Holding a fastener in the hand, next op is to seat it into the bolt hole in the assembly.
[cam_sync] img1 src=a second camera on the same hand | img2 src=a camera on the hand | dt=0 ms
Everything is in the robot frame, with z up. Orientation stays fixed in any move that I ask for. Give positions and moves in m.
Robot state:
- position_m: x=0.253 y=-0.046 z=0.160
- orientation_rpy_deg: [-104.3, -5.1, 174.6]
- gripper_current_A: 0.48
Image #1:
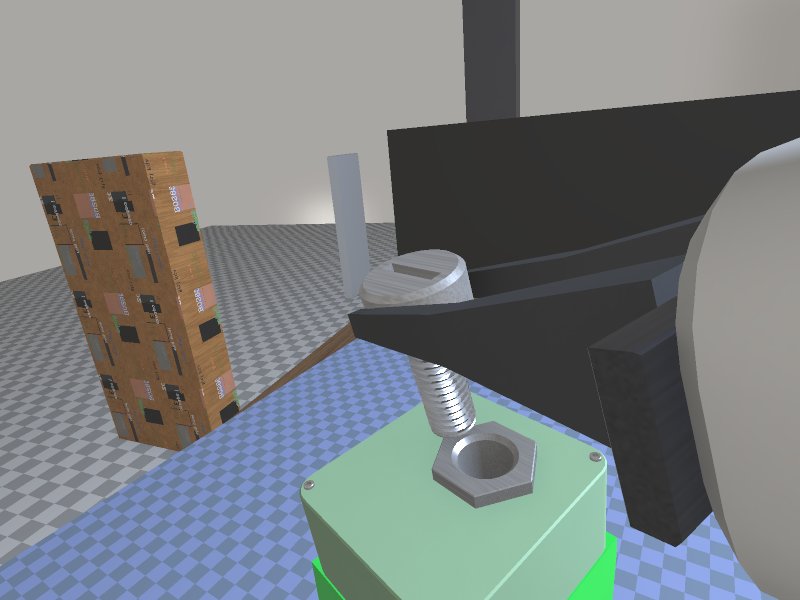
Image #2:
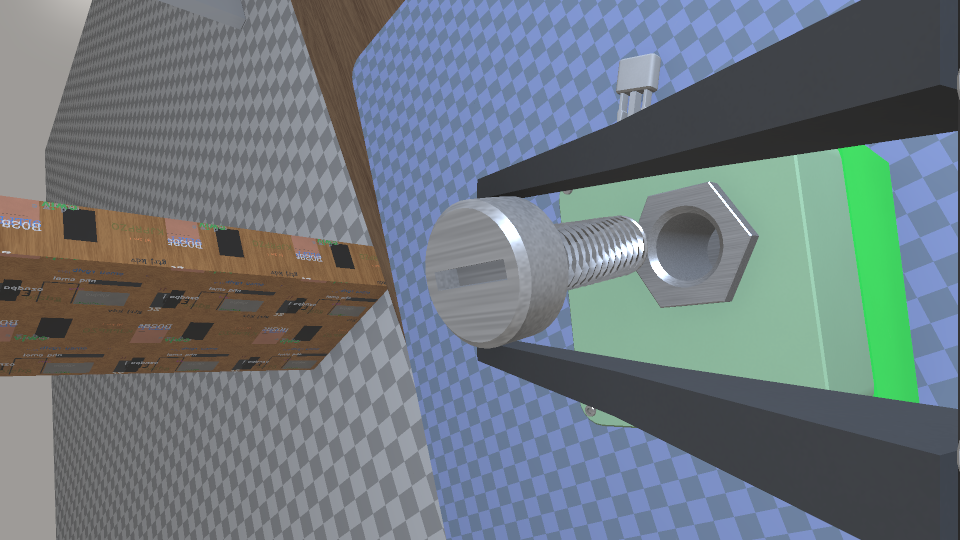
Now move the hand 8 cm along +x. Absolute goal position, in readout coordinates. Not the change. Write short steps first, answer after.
Now at x=0.253 y=-0.046 z=0.160
Move by x=0.080 y=0.000 z=0.000
x: 0.253 + 0.080 = 0.333
y: -0.046 + 0.000 = -0.046
z: 0.160 + 0.000 = 0.160
So: x=0.333 y=-0.046 z=0.160
